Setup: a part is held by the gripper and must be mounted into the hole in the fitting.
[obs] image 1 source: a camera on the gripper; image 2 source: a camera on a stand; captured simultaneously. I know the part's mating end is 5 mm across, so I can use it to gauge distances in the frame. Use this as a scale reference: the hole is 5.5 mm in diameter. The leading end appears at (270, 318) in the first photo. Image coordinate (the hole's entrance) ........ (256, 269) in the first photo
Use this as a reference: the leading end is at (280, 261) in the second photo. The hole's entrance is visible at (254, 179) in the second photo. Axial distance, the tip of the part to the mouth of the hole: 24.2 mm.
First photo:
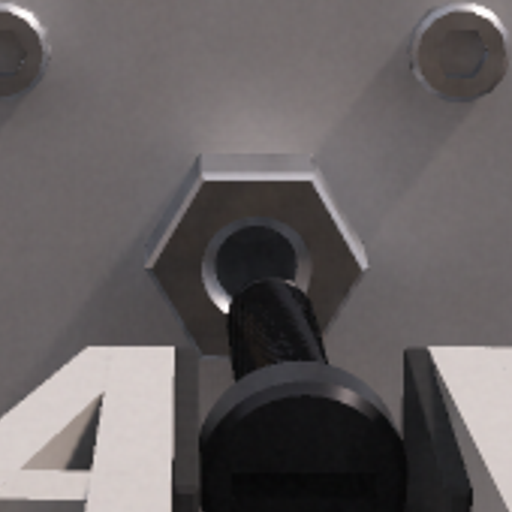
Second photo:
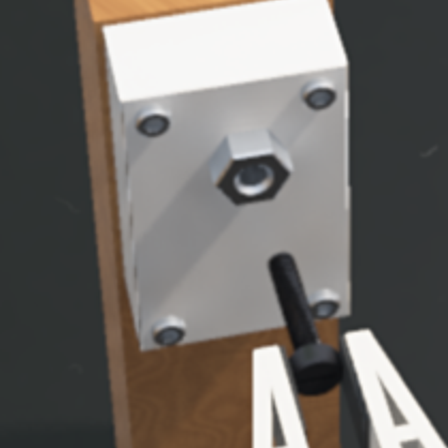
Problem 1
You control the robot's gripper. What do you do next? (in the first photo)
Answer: Move the part 4 mm down in the image. Then slide it straight in.
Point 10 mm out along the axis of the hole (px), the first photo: (261, 312)
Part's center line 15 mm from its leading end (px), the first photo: (286, 400)
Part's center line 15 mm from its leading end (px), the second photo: (300, 324)
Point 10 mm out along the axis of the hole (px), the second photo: (264, 218)
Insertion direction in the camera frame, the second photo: [-0.20, -0.61, 0.77]
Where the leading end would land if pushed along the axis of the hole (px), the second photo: (253, 164)
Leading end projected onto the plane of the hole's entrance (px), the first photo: (257, 211)
